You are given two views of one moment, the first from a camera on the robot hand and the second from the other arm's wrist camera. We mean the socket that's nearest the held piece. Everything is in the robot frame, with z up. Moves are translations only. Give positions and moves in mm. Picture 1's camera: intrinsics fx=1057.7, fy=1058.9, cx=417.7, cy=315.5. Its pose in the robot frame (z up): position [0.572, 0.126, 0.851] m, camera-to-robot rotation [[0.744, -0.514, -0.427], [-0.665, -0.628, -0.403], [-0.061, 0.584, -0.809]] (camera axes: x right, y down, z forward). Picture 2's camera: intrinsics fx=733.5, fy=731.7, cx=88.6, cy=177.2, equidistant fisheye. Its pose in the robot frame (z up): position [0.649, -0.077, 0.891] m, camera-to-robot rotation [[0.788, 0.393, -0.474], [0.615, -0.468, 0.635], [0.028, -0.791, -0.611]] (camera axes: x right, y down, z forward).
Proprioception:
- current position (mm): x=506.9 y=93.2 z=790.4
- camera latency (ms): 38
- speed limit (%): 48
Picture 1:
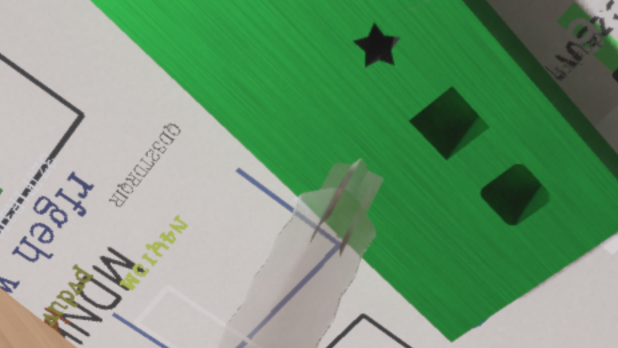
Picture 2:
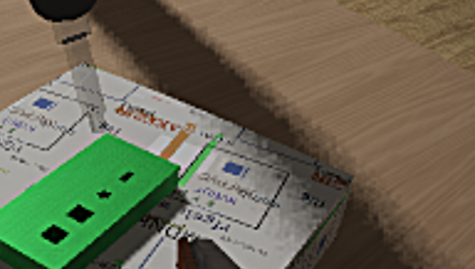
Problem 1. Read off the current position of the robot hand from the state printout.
x=506.9 y=93.2 z=790.4
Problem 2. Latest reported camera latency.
38 ms
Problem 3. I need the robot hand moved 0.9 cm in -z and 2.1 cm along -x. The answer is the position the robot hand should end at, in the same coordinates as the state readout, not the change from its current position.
x=485.9 y=93.2 z=781.4
